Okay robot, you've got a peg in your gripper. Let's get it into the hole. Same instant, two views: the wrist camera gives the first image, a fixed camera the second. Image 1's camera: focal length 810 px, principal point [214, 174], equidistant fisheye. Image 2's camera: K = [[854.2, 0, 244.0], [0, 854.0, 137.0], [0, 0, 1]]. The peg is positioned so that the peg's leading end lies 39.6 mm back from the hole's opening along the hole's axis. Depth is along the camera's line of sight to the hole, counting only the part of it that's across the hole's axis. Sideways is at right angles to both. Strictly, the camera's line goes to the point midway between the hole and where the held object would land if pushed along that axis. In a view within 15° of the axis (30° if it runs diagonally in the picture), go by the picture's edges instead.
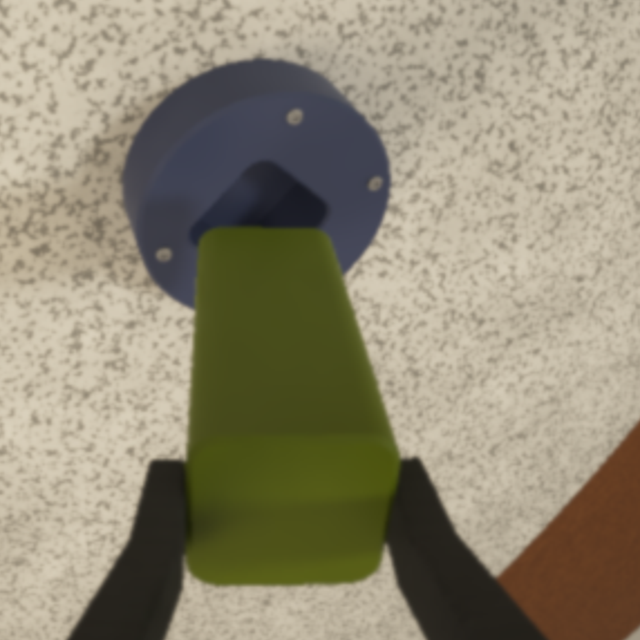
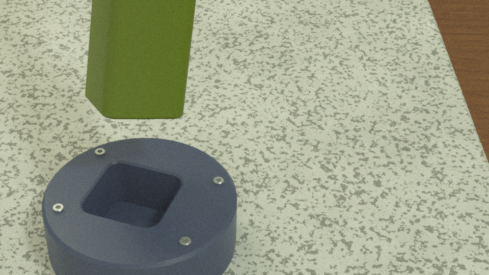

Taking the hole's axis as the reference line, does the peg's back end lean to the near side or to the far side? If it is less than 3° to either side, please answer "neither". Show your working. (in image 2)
If it were straight, the peg would be seen about 54° from end-on
It's seen about 74° from end-on
Its back end leans 74 - 54 = 20° to the far side, so its tip points to the near side
=> Far side
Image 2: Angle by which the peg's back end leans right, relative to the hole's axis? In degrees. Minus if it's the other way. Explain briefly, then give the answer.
Tip at [133, 107]
30 mm back along its center line: [139, 43]
If it were straight, that would be at [129, 51]
The difference has a component of 10.3 px right
At about 2.27 px/mm, that's 10.3 / 2.27 = 4.5 mm
Its back end leans asin(4.5 / 30) = 9° that way, so its tip points left
=> 9
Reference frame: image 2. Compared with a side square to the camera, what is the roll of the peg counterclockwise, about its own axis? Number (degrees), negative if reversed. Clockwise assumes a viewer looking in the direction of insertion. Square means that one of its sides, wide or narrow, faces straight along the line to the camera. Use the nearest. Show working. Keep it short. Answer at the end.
Across its tip, its midline runs from [94, 107] to [170, 107]
Square to the camera, that would run from [93, 103] to [172, 111]
So it's rolled about 19° counterclockwise
=> 19
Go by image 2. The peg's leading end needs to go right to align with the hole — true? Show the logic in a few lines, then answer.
Tip at [133, 107], hole at [132, 192]
Gap along the axis ≈ 39.6 mm
Pushed straight in, it lands at [137, 172]
Its miss has a component of 6.3 px right
Scale that way ≈ 2.1 px/mm
Offset = 6.3 / 2.1 = 3.0 mm
=> No
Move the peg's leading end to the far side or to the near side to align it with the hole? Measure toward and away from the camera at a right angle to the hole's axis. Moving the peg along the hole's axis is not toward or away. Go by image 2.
Near side
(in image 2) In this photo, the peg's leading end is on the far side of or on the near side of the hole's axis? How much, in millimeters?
Far side, 14.1 mm
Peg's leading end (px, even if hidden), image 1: [263, 287]
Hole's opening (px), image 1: [261, 224]
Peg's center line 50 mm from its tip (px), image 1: [274, 378]
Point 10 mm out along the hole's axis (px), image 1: [270, 241]
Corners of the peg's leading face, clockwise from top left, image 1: [202, 229], [328, 230], [320, 340], [201, 340]
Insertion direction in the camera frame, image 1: [-0.27, -0.51, 0.82]
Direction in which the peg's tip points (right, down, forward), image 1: [0.01, -0.31, 0.95]
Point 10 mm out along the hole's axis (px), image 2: [131, 176]
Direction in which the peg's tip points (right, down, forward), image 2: [-0.13, 0.94, 0.30]
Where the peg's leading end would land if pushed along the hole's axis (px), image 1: [225, 213]
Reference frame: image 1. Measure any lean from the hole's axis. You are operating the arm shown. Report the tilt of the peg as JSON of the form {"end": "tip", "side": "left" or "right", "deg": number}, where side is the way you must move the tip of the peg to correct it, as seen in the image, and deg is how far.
{"end": "tip", "side": "left", "deg": 8}
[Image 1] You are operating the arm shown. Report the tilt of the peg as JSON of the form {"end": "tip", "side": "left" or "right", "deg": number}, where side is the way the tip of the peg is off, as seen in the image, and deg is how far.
{"end": "tip", "side": "right", "deg": 8}
